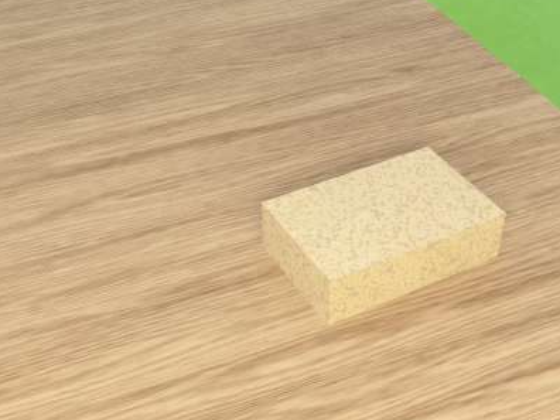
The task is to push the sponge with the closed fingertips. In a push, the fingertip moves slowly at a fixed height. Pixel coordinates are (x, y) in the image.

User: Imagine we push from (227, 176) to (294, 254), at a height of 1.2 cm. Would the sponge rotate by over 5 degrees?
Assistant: Yes.
